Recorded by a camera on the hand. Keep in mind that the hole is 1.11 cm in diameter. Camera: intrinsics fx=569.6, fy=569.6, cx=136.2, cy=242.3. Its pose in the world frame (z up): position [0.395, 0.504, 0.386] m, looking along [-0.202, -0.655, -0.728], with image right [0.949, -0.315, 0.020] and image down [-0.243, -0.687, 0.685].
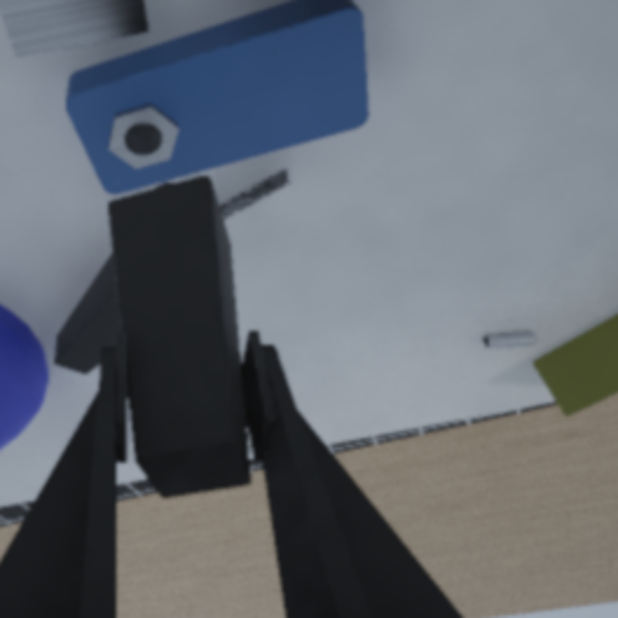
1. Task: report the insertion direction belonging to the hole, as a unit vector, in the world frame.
[0.00, 0.00, -1.00]

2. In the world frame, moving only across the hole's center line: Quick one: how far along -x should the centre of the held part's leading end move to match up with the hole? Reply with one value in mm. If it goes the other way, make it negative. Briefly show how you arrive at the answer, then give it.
Move right ≈ -5.5 mm, along [0.97, -0.24, 0.00]
Move to the far side ≈ 0.4 mm, along [-0.24, -0.97, 0.00]
x: -5.5 × 0.97 + 0.4 × -0.24 = -5.4 mm
Answer: 5.4

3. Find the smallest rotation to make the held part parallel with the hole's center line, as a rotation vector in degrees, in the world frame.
[0, 0, 0]

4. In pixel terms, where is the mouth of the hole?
(143, 139)

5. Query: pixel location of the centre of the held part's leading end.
(168, 197)

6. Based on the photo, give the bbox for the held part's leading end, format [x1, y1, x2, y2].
[149, 181, 187, 212]

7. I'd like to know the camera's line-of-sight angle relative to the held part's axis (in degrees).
39

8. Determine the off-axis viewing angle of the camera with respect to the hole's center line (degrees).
33

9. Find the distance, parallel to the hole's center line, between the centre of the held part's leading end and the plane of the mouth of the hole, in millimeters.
27.2 mm

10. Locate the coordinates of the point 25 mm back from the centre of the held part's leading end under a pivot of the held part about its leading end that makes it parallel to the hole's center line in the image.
(175, 270)

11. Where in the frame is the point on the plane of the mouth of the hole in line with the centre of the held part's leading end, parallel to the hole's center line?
(162, 136)

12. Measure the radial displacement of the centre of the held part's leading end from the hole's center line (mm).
5.5
